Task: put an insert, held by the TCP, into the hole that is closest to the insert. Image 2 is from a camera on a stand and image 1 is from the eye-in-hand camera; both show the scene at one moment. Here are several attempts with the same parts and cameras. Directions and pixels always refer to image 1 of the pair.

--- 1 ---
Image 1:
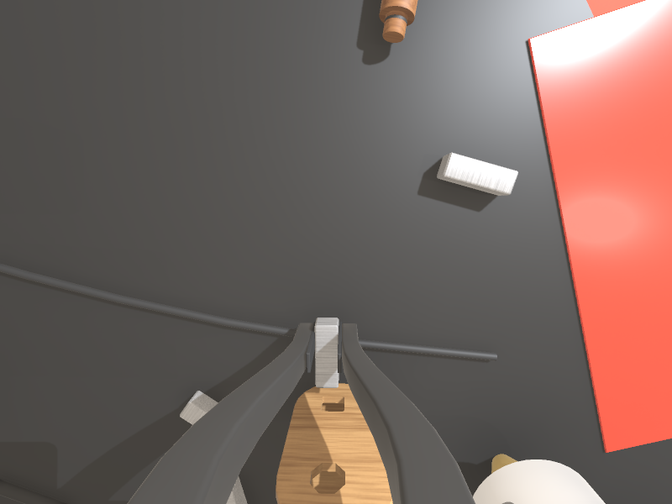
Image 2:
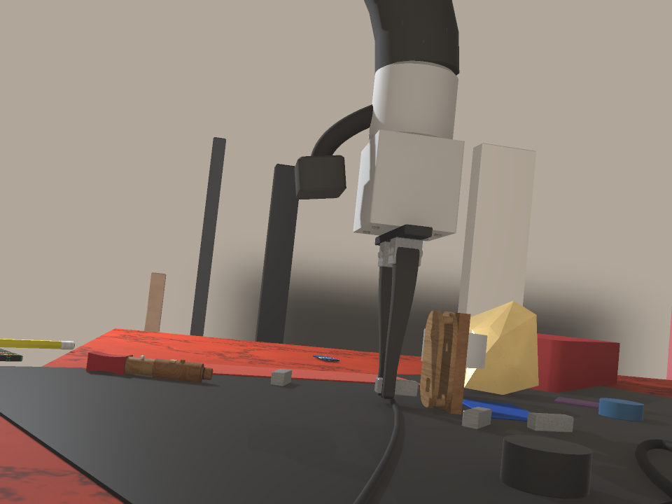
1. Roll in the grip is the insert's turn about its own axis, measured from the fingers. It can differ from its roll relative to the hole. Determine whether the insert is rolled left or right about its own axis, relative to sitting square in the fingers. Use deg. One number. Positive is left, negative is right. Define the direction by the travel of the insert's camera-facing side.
0
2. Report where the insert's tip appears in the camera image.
[327, 382]
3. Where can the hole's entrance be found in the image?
[332, 403]
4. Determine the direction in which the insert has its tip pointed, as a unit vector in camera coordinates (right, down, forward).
[0.00, 0.99, 0.16]

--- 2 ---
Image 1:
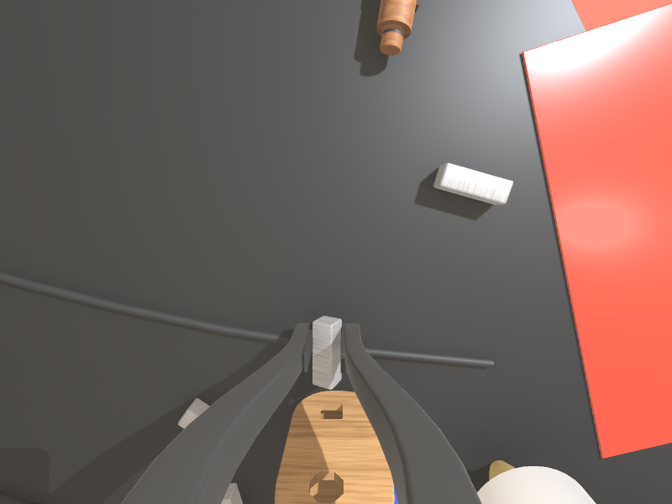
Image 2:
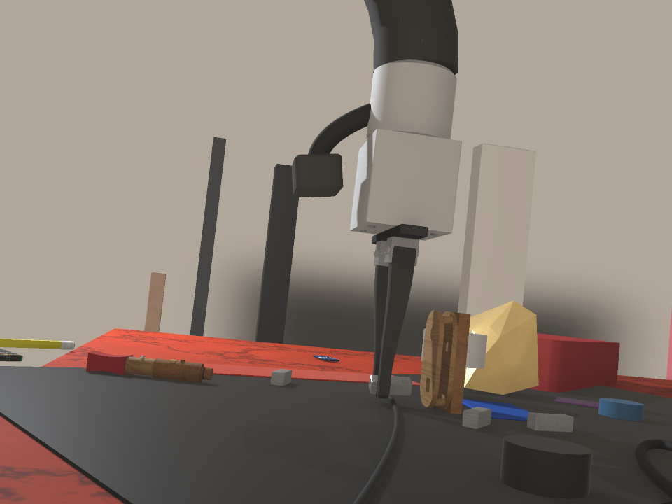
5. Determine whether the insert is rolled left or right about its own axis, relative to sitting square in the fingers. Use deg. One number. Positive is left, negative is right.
26
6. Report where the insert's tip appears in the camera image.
[326, 382]
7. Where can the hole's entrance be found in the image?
[331, 411]
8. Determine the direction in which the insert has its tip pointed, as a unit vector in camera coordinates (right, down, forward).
[-0.01, 0.99, 0.11]

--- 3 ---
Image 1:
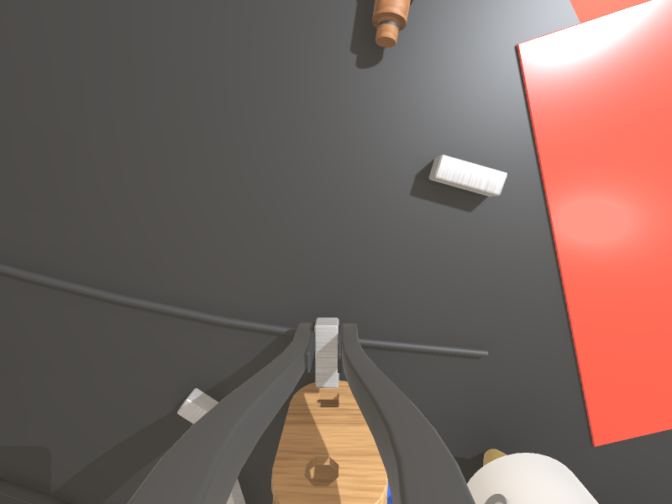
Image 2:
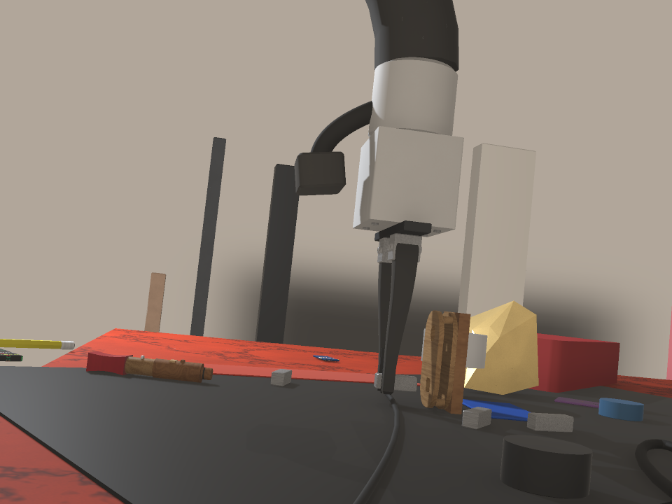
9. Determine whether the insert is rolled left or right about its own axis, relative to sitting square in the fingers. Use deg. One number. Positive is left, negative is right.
0
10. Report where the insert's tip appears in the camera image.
[327, 382]
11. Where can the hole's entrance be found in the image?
[327, 399]
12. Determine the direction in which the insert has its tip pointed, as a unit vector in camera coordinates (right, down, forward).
[0.00, 0.99, 0.16]

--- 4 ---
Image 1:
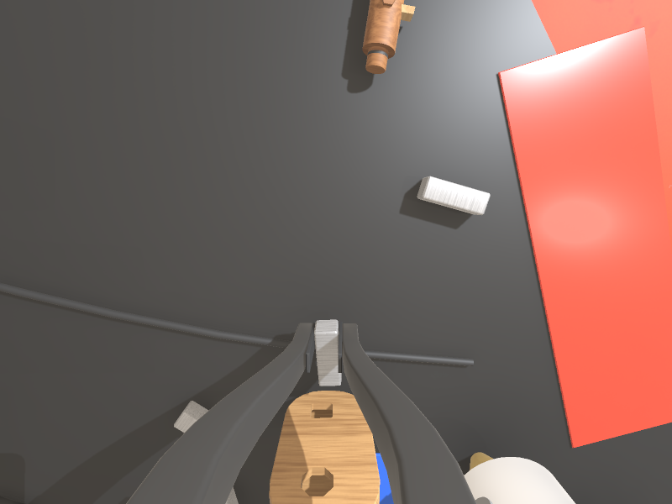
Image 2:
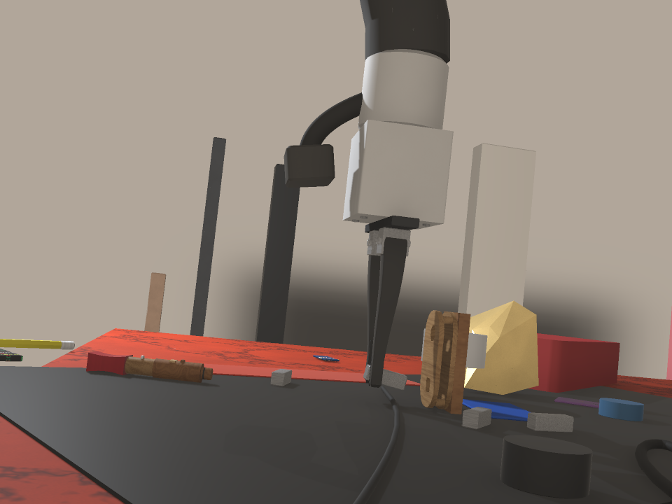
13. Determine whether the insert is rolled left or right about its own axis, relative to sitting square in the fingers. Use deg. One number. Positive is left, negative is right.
0
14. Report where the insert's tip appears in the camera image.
[330, 378]
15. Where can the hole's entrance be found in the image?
[321, 410]
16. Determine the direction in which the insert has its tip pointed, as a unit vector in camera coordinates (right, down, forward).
[0.06, 0.94, 0.34]

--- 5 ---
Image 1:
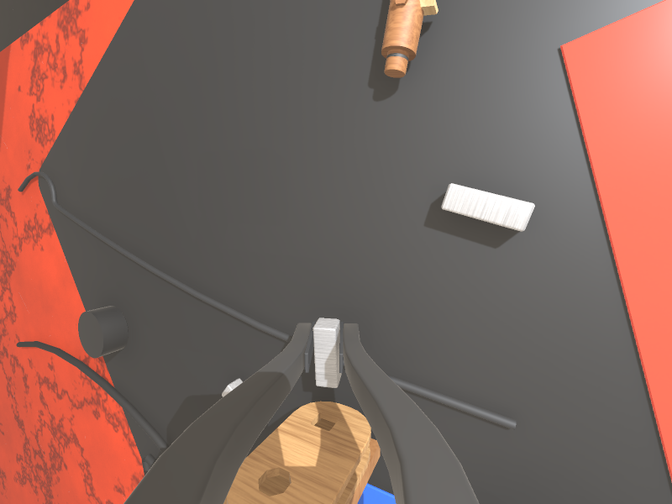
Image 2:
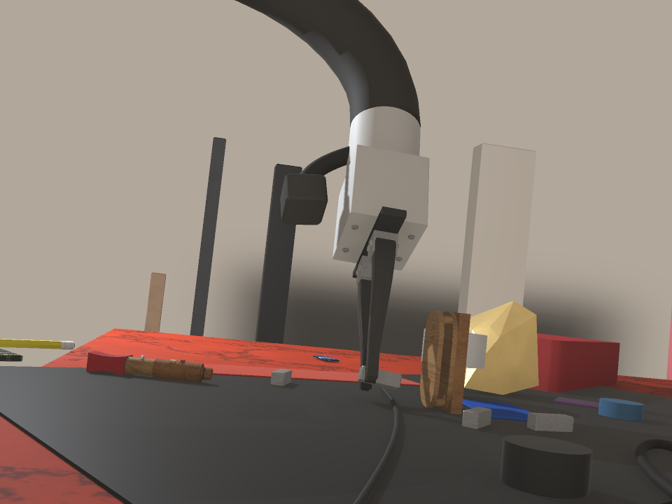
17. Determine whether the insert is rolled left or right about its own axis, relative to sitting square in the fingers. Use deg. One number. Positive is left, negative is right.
10
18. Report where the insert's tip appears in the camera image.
[328, 380]
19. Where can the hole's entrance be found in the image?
[324, 421]
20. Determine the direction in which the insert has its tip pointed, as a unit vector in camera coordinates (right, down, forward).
[0.03, 0.97, 0.24]
